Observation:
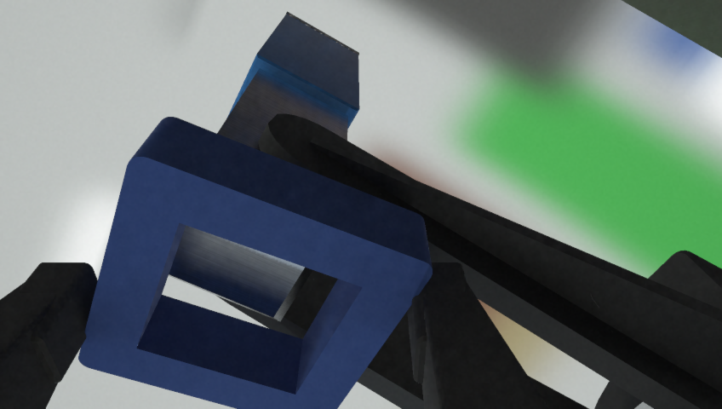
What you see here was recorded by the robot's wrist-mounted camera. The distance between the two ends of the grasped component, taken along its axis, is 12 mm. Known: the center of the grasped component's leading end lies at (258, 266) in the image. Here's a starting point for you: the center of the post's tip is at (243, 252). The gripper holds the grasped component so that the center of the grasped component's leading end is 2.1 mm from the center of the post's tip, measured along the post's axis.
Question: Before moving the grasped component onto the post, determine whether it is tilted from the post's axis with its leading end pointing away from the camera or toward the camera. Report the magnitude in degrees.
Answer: Toward, 5°
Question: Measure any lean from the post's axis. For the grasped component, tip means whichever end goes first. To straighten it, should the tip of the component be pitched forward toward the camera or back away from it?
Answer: The tip should be pitched back away from the camera.
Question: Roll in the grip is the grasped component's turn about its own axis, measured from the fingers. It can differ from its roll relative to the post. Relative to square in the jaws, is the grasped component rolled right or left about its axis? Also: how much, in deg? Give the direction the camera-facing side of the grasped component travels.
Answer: Right, 25°
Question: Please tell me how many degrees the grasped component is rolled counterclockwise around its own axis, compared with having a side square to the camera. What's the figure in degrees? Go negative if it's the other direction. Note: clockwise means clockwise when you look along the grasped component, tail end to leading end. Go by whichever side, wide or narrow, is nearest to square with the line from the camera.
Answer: -8
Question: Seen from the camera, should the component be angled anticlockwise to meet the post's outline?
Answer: No
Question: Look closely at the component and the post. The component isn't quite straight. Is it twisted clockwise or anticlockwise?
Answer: anticlockwise
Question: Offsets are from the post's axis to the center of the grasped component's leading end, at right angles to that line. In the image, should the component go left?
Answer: Yes
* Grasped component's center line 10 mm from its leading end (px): (246, 310)
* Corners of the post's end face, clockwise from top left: (207, 175), (327, 231), (273, 317), (162, 271)
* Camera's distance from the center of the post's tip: 8.9 cm
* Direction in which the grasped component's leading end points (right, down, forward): [0.00, -0.54, 0.84]
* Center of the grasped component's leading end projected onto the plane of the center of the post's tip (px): (260, 259)
